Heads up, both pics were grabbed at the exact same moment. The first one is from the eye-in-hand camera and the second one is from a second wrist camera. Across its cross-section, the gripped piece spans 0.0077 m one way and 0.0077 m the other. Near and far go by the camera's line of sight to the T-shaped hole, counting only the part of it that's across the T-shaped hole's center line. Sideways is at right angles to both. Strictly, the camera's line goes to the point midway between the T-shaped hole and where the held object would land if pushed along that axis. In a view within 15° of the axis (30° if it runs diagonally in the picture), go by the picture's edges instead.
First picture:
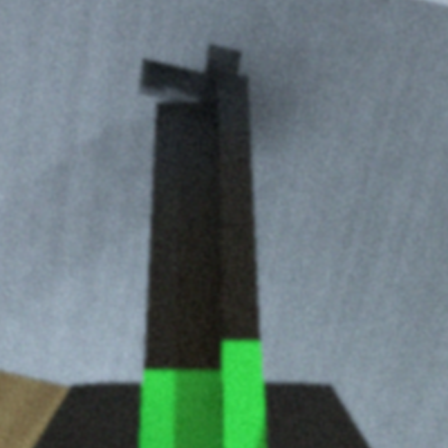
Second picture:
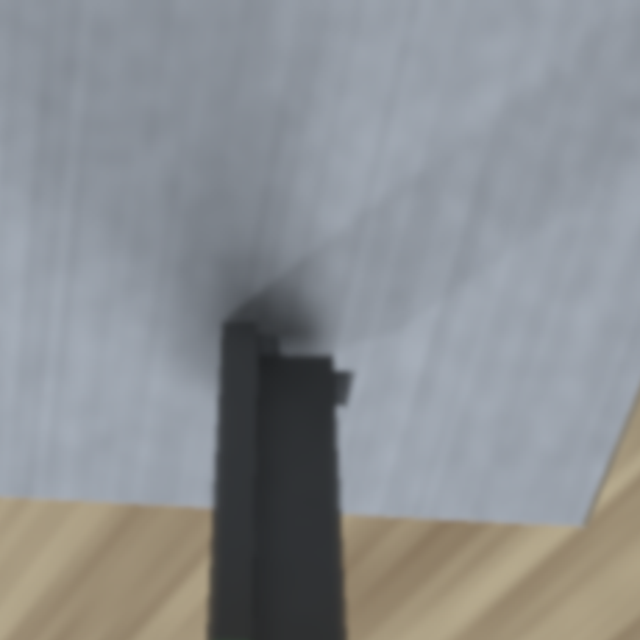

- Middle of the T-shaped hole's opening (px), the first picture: (186, 86)
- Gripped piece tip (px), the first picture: (201, 117)
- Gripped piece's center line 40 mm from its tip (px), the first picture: (201, 425)
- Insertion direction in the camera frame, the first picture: [0.13, -0.57, 0.81]
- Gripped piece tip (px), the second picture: (278, 373)
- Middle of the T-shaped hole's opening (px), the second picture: (296, 385)
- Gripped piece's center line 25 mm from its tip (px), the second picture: (278, 585)
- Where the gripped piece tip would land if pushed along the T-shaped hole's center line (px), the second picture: (275, 362)
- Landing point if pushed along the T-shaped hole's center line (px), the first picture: (203, 111)
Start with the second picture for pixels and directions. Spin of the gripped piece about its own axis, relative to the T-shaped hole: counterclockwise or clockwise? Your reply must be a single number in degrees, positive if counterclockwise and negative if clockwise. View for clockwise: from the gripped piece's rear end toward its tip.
10.0
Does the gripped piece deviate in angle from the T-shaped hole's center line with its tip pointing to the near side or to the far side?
Far side
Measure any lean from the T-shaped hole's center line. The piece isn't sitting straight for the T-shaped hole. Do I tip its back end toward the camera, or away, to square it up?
Away
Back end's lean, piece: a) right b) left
b
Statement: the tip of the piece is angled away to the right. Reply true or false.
true
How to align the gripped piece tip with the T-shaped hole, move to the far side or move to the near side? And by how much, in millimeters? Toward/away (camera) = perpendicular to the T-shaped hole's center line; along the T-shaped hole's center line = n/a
Far side, 2.4 mm
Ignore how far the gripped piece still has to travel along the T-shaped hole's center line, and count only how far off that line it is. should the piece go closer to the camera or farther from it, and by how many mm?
farther from the camera, 2.4 mm
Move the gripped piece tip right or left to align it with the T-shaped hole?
Right
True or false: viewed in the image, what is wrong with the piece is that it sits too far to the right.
False
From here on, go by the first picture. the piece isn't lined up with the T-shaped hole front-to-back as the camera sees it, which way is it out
back, away from the camera
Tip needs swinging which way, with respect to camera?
Away from the camera.
